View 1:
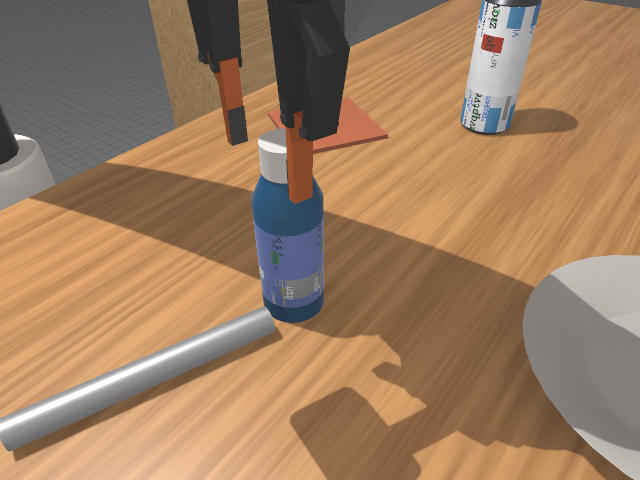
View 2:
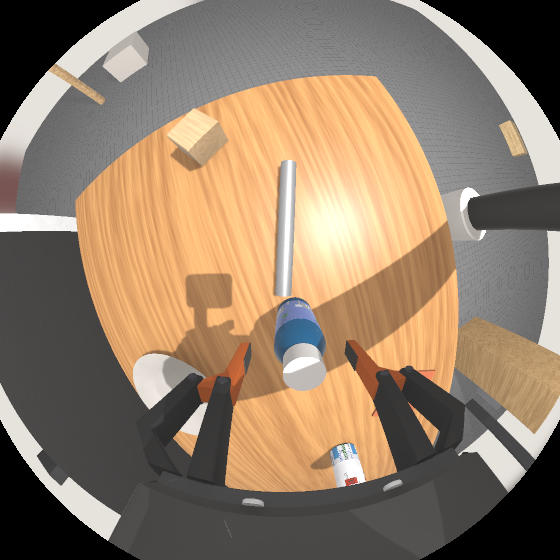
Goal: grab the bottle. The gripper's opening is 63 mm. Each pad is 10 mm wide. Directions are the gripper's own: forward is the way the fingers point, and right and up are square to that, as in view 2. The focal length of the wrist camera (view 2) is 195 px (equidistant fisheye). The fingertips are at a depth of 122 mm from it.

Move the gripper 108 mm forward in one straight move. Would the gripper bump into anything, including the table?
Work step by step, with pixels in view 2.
Path of the gripper's tip: (299, 349) to (292, 305)
Height above the table: 114 mm to 7 mm
After 84 mm, the body of the gripper hits the bottle at (299, 357).
Answer: Yes
